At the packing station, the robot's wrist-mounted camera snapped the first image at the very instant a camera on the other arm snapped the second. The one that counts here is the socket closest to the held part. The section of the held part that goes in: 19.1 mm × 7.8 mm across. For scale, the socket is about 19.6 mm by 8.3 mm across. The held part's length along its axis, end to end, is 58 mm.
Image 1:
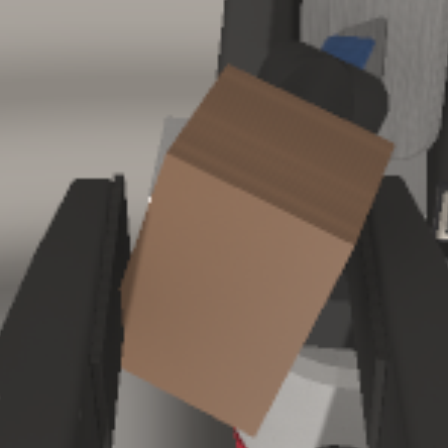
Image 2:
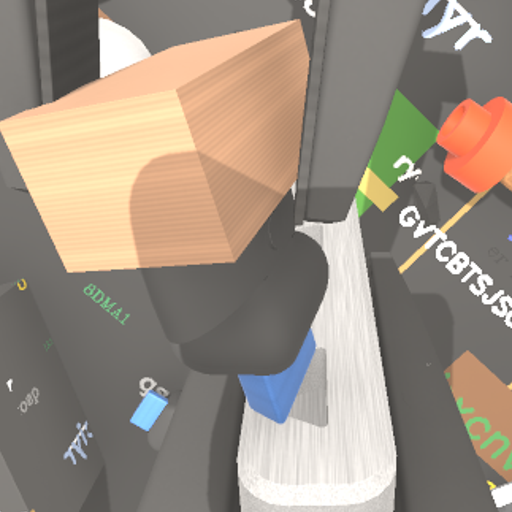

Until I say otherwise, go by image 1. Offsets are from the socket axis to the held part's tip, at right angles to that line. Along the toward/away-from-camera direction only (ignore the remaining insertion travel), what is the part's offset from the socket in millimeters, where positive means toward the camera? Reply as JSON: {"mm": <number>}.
{"mm": -0.9}
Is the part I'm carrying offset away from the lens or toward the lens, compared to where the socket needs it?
It's offset away from the lens.
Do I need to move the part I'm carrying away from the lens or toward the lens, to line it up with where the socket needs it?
I need to move it toward the lens.
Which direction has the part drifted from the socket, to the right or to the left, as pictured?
It has drifted to the left.
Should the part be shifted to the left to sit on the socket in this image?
No
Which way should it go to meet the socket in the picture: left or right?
Right
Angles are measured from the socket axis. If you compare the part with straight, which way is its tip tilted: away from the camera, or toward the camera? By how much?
Away from the camera, 2 degrees
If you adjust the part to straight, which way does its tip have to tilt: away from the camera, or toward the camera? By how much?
Toward the camera, 2 degrees
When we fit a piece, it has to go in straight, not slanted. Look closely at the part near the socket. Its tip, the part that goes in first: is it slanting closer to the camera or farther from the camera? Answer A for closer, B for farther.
B
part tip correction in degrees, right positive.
-14
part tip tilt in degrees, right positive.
14
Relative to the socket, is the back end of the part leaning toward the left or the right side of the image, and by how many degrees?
Toward the left side, 14 degrees
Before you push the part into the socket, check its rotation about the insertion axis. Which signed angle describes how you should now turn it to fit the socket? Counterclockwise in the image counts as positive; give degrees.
+17°
